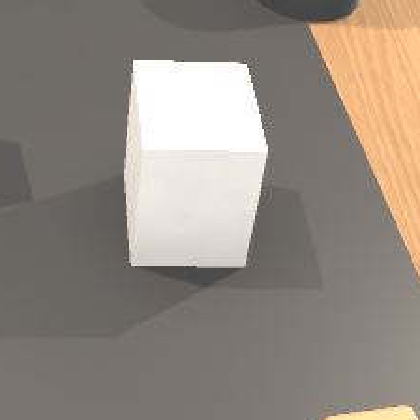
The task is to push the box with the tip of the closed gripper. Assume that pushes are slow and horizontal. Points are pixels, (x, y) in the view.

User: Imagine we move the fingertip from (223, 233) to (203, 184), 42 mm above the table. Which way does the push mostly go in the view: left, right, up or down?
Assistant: up

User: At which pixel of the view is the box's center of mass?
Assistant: (189, 164)

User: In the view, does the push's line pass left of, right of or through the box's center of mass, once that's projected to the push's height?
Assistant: Through it

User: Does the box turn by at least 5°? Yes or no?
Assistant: No
